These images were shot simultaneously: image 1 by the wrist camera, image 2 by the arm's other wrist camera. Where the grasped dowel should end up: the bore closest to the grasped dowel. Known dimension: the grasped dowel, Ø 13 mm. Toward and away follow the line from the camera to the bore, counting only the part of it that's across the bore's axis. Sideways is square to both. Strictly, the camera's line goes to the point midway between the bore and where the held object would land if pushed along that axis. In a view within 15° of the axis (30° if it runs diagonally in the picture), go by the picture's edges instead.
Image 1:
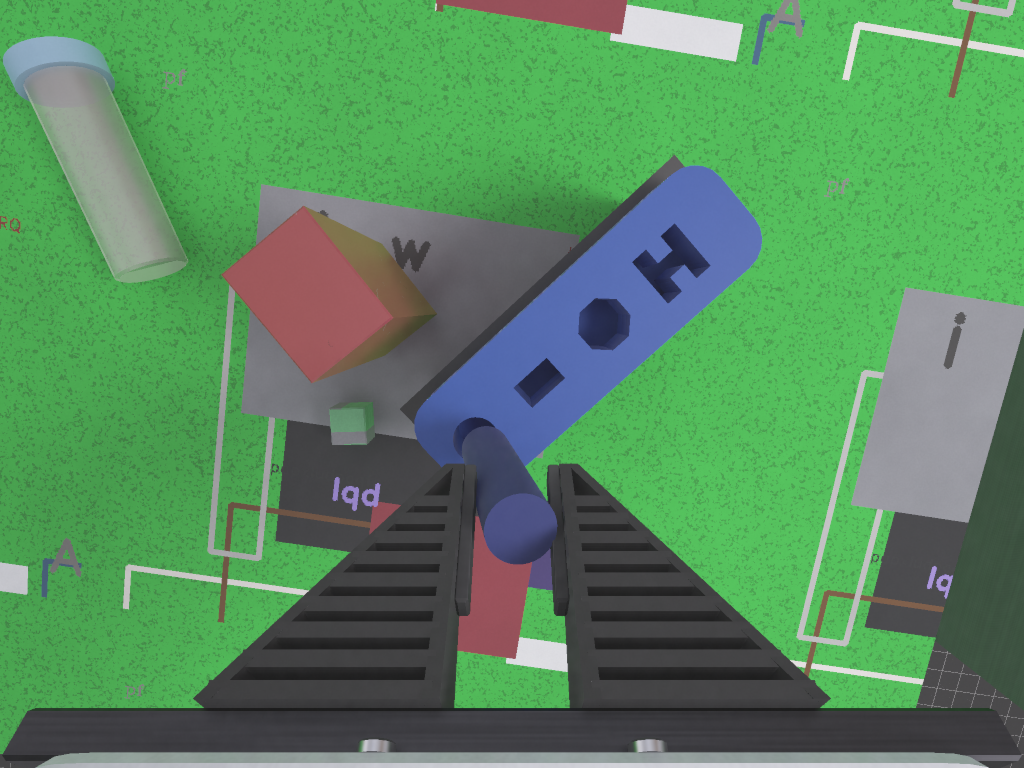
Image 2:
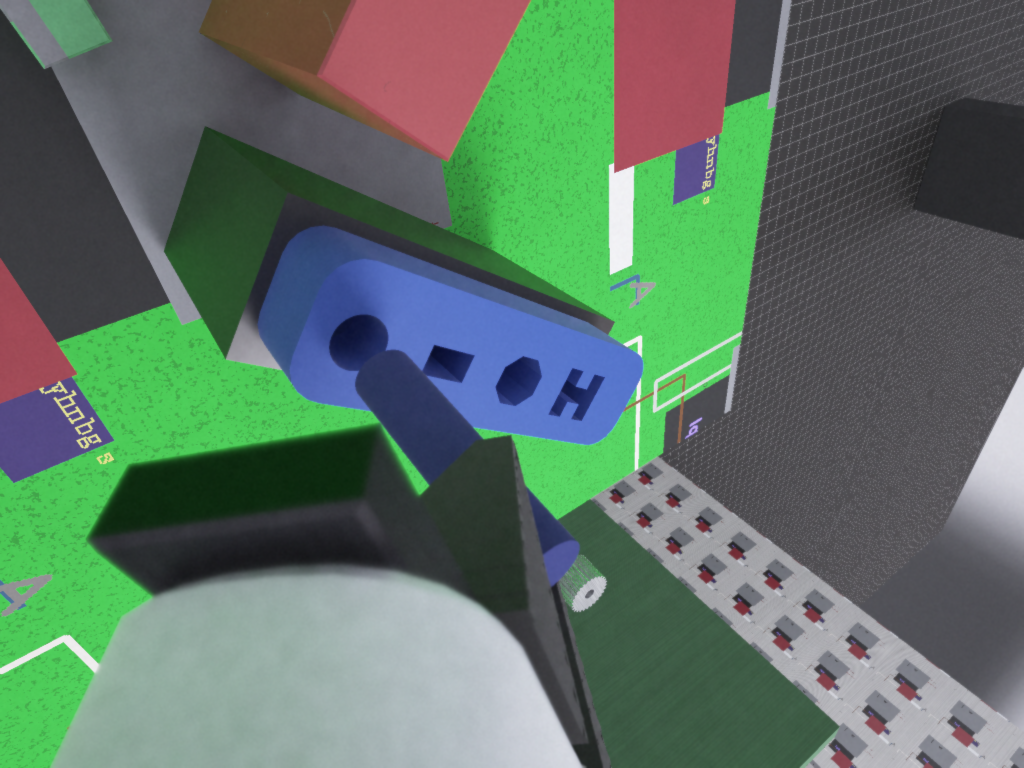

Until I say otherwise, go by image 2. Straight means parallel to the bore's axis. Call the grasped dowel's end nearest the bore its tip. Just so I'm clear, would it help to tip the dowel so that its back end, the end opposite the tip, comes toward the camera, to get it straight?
Yes
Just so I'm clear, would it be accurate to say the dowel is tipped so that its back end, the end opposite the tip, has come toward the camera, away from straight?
No
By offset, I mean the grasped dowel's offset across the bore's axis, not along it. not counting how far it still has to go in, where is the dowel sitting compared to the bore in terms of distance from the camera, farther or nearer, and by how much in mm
farther, 3.1 mm
